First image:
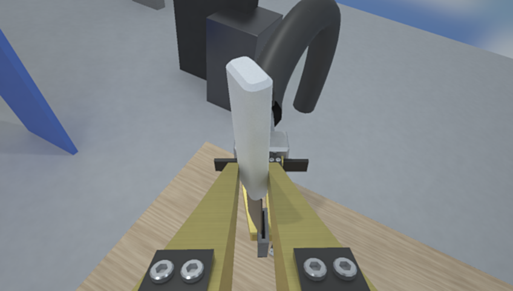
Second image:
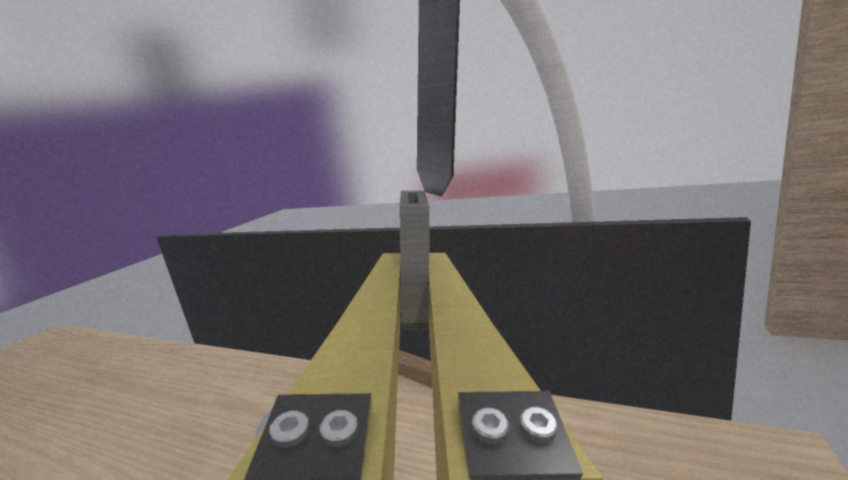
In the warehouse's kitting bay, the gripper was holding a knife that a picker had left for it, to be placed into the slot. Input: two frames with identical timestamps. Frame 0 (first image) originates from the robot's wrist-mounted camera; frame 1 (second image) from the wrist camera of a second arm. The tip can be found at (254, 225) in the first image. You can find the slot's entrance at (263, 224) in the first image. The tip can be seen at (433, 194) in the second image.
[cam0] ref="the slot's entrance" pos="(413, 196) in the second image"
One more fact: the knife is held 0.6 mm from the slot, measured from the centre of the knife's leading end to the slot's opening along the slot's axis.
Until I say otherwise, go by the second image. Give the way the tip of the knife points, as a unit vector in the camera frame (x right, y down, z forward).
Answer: [-0.02, 0.96, 0.27]

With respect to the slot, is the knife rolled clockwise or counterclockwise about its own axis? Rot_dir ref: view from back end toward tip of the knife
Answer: counterclockwise

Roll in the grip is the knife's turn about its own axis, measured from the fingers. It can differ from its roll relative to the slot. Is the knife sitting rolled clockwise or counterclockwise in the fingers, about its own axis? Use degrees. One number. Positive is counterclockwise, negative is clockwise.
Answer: +27

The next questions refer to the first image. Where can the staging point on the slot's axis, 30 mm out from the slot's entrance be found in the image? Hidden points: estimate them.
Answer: (264, 209)

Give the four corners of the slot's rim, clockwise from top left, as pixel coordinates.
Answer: (260, 210), (264, 210), (265, 238), (261, 238)

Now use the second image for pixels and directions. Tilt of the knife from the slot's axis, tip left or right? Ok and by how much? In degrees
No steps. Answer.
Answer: left, 1°

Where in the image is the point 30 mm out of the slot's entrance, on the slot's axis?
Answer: (412, 111)

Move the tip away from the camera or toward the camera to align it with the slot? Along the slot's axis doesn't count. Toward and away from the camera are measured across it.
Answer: toward

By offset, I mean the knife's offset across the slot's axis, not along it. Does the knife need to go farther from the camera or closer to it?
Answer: Closer to the camera, by 2 mm.

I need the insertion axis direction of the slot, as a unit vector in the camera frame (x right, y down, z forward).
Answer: [0.00, 0.96, 0.27]

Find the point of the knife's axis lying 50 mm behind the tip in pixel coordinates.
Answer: (436, 47)

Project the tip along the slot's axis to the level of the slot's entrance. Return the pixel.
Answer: (433, 196)

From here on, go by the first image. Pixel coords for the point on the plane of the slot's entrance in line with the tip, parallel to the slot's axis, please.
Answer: (254, 225)
